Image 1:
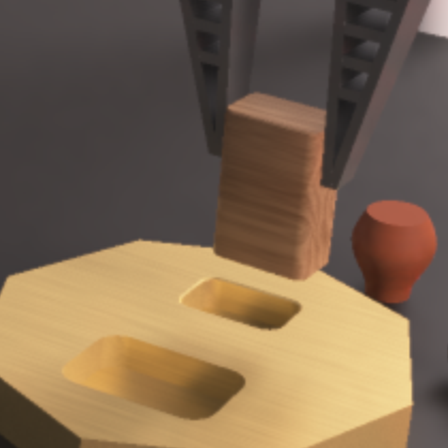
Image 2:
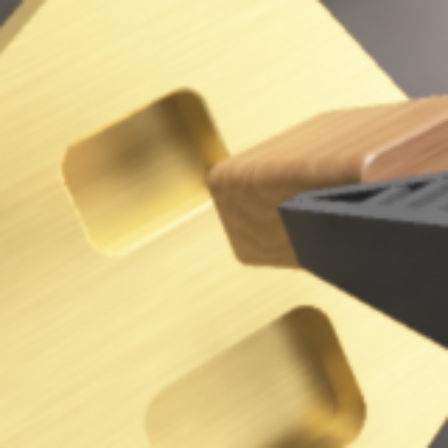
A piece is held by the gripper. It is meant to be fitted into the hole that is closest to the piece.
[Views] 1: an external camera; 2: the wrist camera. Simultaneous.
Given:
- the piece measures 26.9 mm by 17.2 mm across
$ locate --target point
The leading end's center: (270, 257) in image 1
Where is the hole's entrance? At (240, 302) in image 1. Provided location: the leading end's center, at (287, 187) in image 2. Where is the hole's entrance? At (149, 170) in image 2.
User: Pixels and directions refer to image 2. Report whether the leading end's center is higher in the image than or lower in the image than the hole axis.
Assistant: Lower
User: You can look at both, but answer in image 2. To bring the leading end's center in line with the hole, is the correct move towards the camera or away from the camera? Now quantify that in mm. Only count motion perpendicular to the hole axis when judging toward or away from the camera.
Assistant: Towards, 13.7 mm
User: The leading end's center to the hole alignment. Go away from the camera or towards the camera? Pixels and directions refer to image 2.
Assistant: Towards
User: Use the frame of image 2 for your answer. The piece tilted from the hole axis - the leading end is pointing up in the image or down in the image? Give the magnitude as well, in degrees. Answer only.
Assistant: 0°
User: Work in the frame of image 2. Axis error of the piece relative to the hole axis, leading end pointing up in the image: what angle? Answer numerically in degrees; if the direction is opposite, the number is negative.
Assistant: 0
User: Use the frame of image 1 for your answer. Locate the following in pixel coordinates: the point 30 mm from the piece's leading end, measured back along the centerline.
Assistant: (281, 148)
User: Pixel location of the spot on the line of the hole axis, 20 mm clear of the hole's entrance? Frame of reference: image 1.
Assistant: (247, 234)
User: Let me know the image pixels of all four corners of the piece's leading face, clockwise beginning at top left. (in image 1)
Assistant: (210, 254), (241, 233), (330, 260), (301, 283)
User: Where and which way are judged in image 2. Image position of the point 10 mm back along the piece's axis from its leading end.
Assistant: (324, 186)
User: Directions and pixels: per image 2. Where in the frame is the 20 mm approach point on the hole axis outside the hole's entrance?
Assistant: (209, 166)
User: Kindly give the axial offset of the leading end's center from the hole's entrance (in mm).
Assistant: 20.1 mm
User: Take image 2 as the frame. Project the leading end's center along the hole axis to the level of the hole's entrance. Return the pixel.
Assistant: (222, 189)
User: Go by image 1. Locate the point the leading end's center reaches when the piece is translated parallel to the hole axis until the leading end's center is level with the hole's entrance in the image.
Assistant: (263, 327)
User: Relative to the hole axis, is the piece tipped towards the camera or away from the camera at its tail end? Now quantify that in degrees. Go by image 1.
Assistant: 0°
